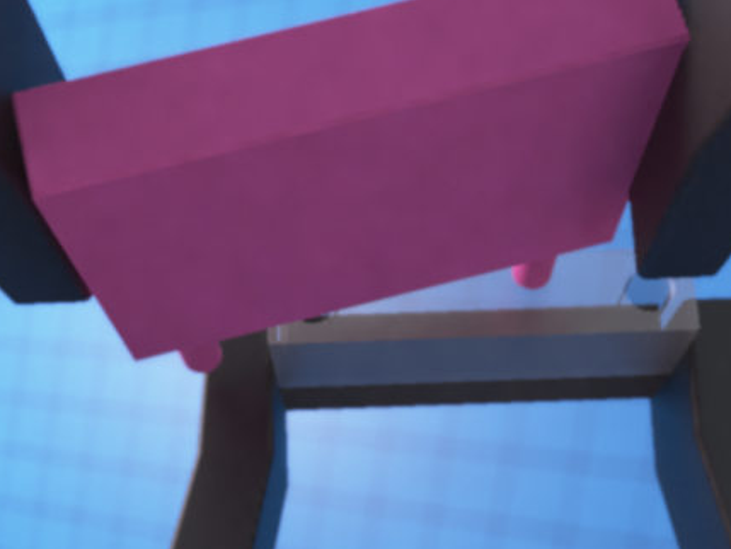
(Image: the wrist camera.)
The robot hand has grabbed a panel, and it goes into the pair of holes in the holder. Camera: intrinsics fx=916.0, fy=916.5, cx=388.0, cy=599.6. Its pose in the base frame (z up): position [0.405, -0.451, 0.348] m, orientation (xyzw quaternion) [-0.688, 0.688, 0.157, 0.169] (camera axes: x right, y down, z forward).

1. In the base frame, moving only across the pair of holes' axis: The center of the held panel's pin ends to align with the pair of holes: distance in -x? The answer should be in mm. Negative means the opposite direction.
-3.4
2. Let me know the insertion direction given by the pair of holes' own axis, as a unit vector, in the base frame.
[-0.20, 0.44, -0.88]
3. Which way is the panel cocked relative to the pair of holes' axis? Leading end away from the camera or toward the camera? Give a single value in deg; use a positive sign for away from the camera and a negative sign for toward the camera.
1
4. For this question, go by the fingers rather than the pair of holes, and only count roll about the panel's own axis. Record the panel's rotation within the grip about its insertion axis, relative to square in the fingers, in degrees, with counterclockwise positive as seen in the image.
+13°
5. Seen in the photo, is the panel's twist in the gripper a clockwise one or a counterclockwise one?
It's a counterclockwise twist.
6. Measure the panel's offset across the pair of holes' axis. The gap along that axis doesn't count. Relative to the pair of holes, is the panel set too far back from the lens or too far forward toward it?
Too far forward toward the lens, 4.6 mm.
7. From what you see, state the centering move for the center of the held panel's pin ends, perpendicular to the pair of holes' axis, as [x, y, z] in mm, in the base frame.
[3.4, -13.8, -7.7]
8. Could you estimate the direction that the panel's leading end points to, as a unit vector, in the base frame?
[-0.18, 0.43, -0.88]
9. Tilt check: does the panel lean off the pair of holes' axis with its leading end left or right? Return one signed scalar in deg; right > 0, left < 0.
1
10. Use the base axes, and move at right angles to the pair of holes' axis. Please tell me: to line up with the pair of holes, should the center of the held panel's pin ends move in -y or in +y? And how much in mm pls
-y, 13.8 mm
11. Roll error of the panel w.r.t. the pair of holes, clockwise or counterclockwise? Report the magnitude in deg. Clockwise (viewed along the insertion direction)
counterclockwise, 13°
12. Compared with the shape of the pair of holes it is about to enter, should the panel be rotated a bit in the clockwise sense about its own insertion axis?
Yes
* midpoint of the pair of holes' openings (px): [481, 294]
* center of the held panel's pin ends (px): [368, 315]
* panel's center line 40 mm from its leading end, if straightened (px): [359, 100]
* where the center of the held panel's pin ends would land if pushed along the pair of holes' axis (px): [368, 317]
